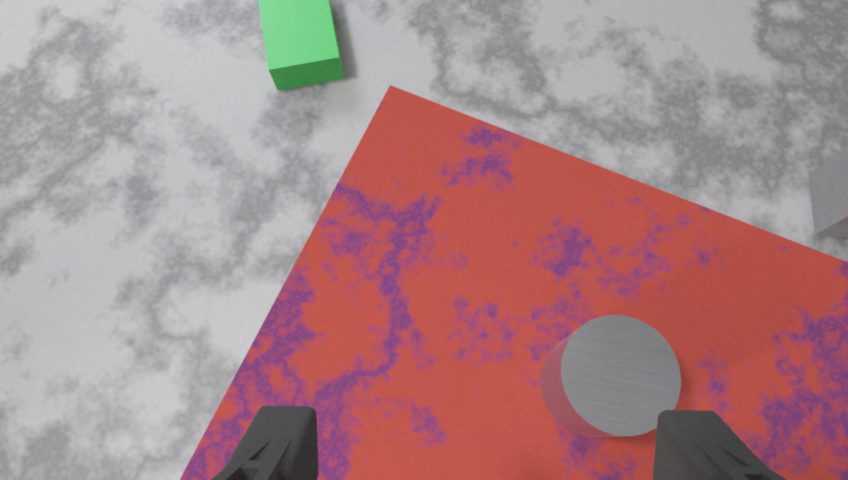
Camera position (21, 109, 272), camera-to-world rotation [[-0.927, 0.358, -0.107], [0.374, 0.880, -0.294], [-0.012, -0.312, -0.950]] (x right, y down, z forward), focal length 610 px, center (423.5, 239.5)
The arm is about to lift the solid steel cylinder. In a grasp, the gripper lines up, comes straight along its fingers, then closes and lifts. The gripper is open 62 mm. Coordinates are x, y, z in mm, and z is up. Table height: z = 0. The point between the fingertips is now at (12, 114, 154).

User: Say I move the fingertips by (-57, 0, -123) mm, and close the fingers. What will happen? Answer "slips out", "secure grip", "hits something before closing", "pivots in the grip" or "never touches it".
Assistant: secure grip
